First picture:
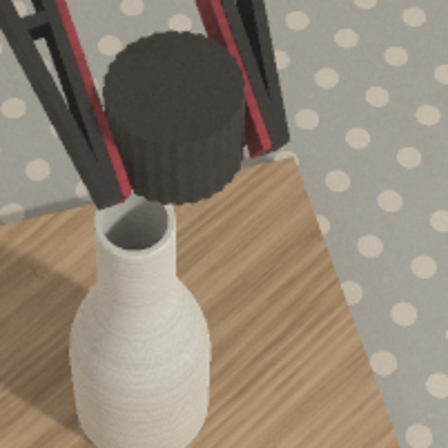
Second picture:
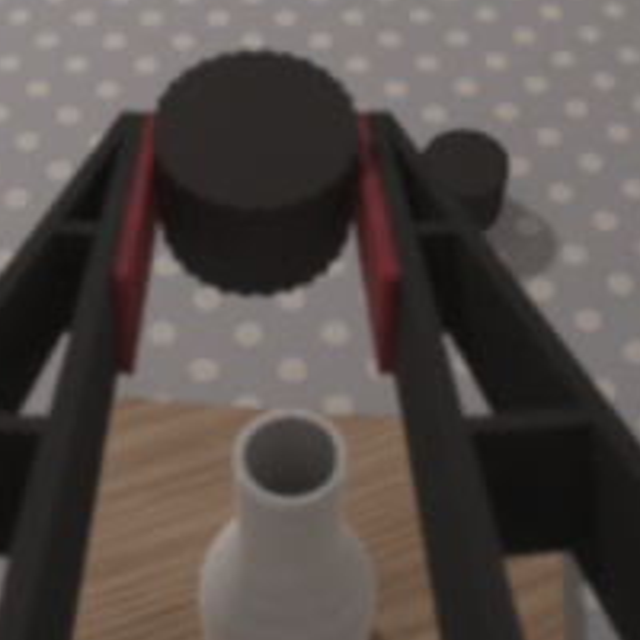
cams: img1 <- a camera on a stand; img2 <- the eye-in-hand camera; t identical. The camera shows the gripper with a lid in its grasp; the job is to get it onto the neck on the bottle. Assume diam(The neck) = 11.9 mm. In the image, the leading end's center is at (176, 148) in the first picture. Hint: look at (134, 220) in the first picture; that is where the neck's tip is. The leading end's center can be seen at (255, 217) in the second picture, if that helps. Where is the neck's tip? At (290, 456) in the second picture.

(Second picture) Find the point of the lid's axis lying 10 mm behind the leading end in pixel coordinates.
(255, 148)
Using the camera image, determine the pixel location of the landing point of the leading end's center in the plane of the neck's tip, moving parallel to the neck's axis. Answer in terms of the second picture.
(259, 388)
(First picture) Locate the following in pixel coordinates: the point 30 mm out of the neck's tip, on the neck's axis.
(129, 106)
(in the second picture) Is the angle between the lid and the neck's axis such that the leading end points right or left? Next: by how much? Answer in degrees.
1 degree left
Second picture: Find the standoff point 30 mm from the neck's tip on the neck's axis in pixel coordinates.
(294, 299)
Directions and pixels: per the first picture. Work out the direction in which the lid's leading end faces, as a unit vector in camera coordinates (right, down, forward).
[0.01, 0.55, 0.83]
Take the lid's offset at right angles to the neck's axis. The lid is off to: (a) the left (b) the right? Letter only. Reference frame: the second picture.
a
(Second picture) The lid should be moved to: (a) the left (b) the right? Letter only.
b
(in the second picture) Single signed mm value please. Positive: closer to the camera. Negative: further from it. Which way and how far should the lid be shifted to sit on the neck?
8.5
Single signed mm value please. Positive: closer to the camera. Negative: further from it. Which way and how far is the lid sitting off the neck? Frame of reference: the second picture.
-8.5
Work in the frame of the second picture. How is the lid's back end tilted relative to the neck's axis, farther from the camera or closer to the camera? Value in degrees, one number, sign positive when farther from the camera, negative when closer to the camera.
-3
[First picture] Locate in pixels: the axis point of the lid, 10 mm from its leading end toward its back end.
(174, 101)
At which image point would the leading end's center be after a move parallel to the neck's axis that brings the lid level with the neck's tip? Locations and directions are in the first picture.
(176, 262)
